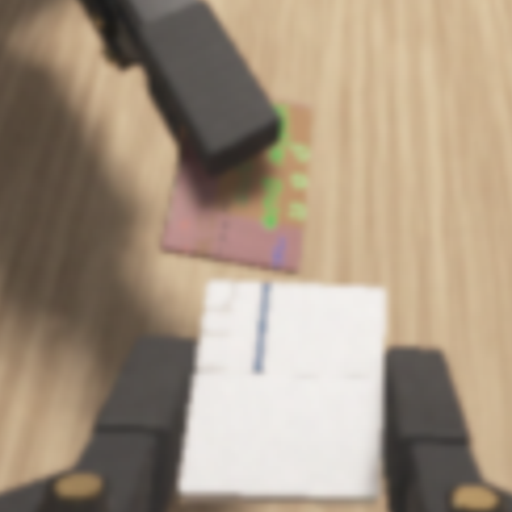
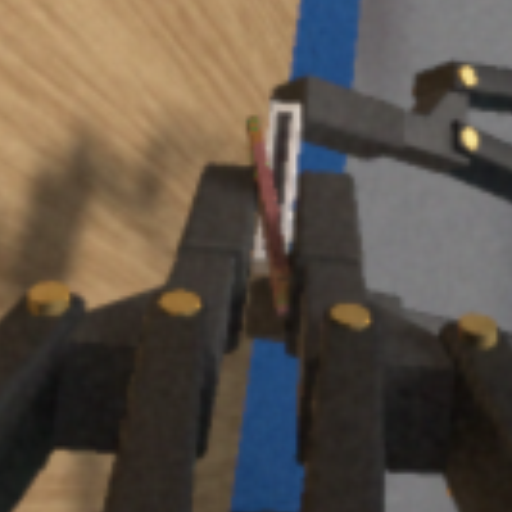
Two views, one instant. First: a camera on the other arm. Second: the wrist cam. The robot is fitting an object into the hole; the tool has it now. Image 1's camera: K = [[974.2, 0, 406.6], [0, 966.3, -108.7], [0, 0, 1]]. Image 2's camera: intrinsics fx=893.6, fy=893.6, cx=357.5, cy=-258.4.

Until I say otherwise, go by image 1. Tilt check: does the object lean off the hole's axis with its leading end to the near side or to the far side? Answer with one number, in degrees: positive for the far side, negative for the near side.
0
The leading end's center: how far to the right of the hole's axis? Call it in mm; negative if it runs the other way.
-11
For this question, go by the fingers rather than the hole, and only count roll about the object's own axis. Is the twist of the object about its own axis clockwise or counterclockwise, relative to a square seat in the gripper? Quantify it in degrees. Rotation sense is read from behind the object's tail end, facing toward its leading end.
counterclockwise, 19°
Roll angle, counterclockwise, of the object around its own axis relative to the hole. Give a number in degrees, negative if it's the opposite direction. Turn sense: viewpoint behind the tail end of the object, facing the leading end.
+19
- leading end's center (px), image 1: (230, 262)
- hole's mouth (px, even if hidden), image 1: (296, 291)
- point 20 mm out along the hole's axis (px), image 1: (306, 178)
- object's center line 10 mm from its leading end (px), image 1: (238, 205)
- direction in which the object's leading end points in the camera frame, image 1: [-0.01, 0.75, -0.67]
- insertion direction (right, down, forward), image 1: [-0.01, 0.75, -0.67]
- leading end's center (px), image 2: (268, 237)
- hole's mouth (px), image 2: (278, 177)
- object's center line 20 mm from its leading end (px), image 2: (268, 211)
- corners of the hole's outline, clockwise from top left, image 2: (276, 110), (292, 111), (279, 250), (262, 249)
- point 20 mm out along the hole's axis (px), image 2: (278, 146)
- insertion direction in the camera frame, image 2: [-0.07, 0.64, 0.76]
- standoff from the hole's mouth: 4 mm
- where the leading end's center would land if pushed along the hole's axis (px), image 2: (268, 243)
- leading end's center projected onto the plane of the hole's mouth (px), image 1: (227, 289)
